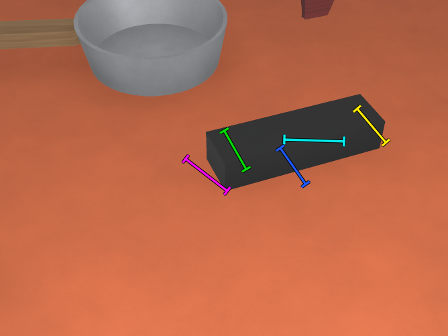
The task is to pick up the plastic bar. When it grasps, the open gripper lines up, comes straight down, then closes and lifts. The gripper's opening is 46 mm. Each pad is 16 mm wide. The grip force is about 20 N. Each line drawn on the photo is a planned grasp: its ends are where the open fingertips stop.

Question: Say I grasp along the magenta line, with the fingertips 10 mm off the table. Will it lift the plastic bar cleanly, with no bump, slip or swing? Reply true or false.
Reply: false
